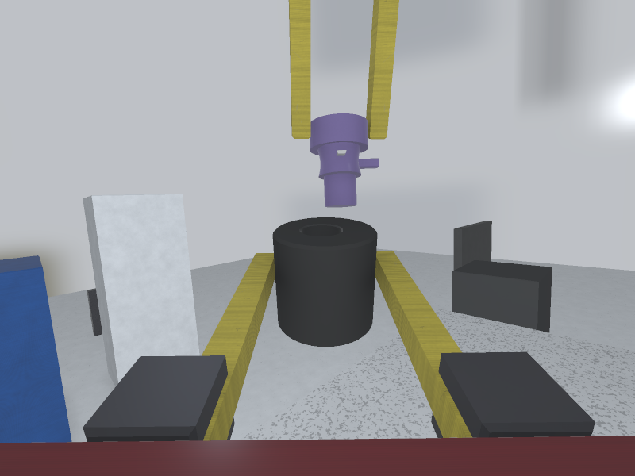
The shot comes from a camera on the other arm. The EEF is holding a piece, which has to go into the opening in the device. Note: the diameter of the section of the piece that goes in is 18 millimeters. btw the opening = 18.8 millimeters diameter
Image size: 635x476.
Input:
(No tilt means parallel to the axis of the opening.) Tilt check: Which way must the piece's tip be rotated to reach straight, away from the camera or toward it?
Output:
The tip must be rotated 16° away from the camera.
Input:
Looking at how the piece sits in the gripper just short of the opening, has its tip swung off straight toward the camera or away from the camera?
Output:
Its tip has swung 16° toward the camera.
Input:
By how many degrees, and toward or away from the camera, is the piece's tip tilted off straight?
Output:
16 degrees, toward the camera.
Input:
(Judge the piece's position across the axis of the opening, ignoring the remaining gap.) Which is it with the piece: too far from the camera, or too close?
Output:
Too far from the camera, 33.1 mm.
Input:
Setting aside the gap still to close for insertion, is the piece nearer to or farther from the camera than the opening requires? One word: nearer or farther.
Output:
farther
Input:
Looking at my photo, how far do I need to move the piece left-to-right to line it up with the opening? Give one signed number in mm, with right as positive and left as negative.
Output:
-9.8 mm
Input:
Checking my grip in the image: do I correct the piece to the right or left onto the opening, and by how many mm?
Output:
Left, 9.8 mm
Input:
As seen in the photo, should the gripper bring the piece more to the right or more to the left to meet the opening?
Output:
It should bring it more to the left.
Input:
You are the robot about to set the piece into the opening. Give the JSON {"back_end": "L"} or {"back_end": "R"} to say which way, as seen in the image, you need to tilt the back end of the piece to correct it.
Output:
{"back_end": "R"}
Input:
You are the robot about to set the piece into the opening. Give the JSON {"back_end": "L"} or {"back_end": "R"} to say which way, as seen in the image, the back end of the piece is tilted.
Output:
{"back_end": "L"}
